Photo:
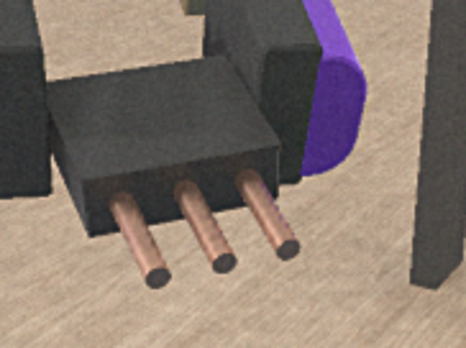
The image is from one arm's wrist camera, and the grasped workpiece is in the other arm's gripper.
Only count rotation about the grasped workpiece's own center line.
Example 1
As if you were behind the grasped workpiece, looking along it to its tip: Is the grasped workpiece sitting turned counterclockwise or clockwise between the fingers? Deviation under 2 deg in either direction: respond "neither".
Clockwise
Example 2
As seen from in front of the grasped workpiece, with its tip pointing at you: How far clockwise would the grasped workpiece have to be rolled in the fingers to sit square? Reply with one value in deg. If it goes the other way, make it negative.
4
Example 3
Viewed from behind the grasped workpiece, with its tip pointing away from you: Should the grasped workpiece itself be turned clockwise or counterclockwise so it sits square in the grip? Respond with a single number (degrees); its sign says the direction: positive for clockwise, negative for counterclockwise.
-4
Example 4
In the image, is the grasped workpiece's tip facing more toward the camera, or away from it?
Toward
